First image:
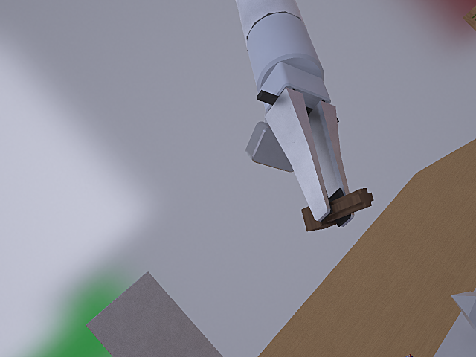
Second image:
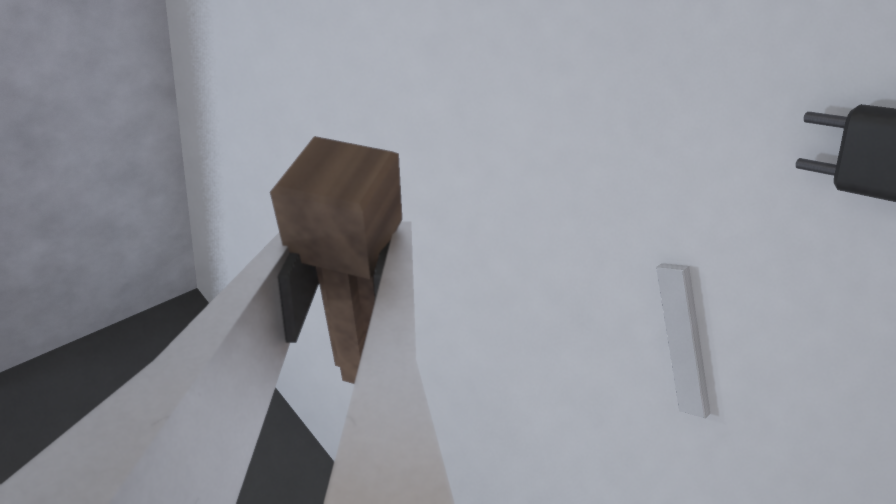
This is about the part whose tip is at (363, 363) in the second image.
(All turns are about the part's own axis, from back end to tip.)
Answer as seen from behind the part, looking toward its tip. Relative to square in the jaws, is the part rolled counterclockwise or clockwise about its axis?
clockwise
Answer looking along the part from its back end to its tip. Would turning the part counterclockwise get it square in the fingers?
yes
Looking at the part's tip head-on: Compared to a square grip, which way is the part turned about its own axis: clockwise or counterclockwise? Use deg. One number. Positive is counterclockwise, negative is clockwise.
17
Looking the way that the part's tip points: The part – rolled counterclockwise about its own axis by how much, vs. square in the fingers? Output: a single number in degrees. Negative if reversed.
-17
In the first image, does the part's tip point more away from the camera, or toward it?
toward
